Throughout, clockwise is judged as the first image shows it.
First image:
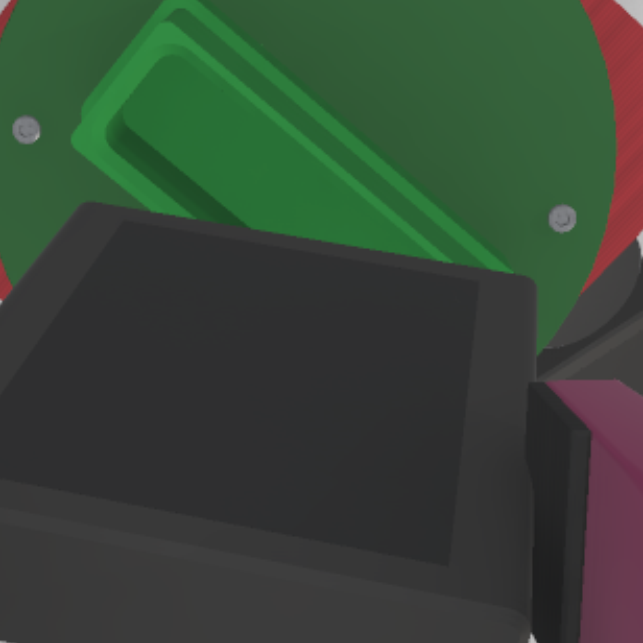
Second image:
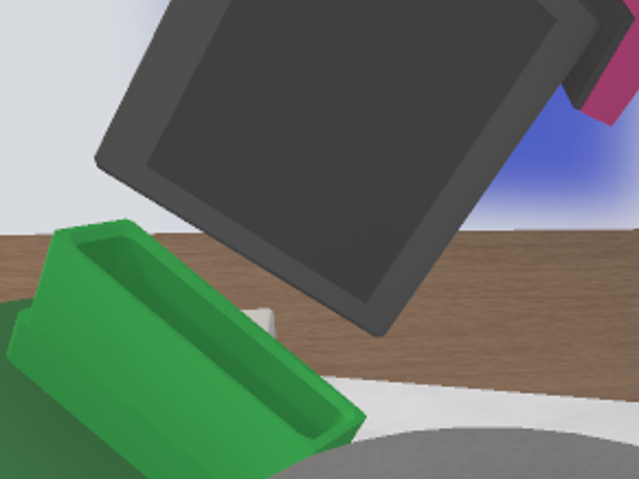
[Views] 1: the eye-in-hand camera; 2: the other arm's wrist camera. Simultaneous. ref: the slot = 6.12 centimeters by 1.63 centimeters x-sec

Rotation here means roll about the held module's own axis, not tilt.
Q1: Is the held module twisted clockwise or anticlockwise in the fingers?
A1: clockwise
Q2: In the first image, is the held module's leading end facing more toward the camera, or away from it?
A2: away
